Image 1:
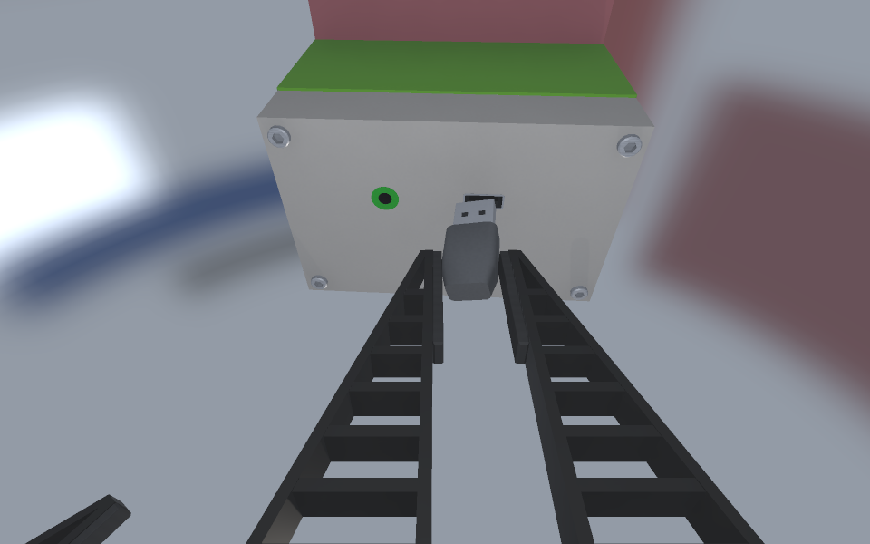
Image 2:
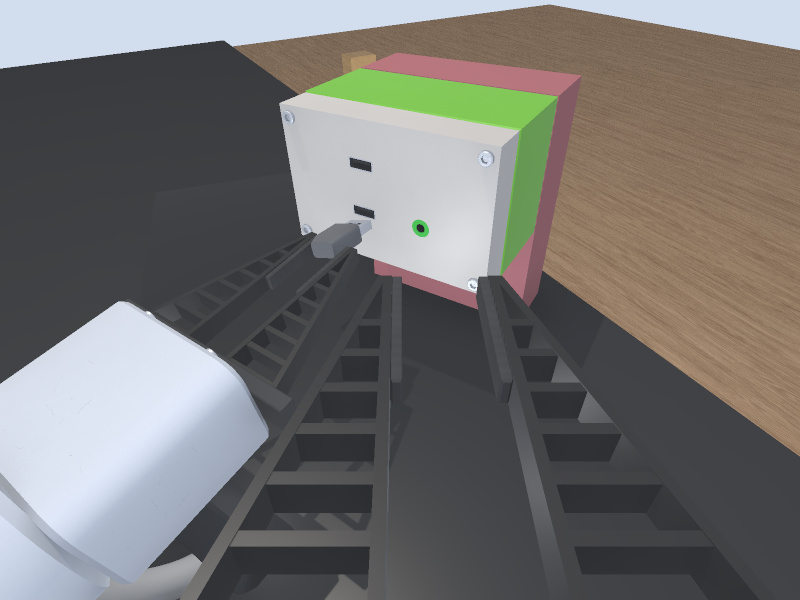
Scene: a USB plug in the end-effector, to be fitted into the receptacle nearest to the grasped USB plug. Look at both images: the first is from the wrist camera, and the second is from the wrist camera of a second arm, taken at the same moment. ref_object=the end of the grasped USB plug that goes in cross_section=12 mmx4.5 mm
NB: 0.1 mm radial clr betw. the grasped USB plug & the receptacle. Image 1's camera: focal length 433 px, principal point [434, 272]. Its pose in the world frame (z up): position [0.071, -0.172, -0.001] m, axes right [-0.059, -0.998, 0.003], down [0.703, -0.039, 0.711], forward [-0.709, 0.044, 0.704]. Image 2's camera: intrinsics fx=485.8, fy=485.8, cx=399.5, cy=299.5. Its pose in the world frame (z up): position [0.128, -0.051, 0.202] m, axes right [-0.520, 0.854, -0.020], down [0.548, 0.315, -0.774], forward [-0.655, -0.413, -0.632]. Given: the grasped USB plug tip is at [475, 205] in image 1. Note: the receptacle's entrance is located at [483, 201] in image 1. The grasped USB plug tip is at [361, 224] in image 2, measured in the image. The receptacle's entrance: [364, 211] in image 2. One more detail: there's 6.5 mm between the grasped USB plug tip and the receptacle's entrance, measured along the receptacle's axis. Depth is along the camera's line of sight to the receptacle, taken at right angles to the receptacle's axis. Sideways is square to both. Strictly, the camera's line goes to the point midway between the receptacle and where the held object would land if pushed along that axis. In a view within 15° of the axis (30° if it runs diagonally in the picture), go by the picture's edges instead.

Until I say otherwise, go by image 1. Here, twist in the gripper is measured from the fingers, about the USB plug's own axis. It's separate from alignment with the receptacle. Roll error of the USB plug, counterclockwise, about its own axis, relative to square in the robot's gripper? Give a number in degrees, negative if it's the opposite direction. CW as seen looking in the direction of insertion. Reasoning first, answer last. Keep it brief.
Across its tip, its midline runs from [457, 207] to [495, 203]
Square in the fingers, that would run from [456, 204] to [495, 207]
So it's rolled about 15° counterclockwise
Answer: 15
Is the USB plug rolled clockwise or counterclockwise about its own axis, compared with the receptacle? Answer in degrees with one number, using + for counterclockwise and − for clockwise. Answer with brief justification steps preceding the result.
Across its tip, its midline runs from [457, 207] to [495, 203]
Matched to the receptacle, that would run from [456, 204] to [495, 207]
So it's rolled about 14° counterclockwise
Answer: 14
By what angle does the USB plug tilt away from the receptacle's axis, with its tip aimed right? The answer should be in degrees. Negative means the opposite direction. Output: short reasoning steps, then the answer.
Tip at [475, 205]
30 mm back along its center line: [468, 282]
If it were straight, that would be at [476, 273]
The difference has a component of 8.6 px left
At about 3.77 px/mm, that's 8.6 / 3.77 = 2.3 mm
Its back end leans asin(2.3 / 30) = 4° that way, so its tip points right
Answer: 4
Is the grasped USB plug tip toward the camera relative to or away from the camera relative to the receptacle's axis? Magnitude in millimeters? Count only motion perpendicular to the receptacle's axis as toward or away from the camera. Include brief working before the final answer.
Image 1: tip at [475, 205], receptacle at [483, 201]
Image 2: tip at [361, 224], receptacle at [364, 211]
Let g be the gap along the axis, d the offset away from image 1's camera, and s the offset to the right in image 1
s ≈ -2.4 mm
In image 1 it looks 1.2 mm out along the axis: 0.58 g + 0.81 d + 0.01 s = 1.2
In image 2 it looks 4.6 mm out along the axis: 0.71 g - 0.43 d + 0.56 s = 4.6
Solving: g = 6.5 mm, d = -3.1 mm
Answer: Toward, 3.1 mm
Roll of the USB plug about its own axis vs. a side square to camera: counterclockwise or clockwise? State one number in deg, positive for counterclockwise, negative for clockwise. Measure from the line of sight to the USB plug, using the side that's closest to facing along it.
14
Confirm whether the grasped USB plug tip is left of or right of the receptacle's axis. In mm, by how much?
Left, 2.4 mm
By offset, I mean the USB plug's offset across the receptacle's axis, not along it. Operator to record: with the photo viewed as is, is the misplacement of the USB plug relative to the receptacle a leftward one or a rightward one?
Leftward
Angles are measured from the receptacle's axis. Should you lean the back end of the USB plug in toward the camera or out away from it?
toward
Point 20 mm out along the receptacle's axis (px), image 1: [484, 241]
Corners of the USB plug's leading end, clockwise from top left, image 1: [455, 202], [494, 198], [496, 209], [458, 213]
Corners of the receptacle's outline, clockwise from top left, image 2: [353, 204], [374, 210], [374, 219], [354, 213]
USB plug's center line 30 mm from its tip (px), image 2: [326, 247]
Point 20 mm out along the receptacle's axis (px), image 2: [340, 230]
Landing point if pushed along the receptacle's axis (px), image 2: [368, 218]
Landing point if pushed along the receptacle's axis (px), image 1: [475, 194]
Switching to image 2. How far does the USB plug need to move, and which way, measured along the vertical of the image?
3.9 mm toward the top
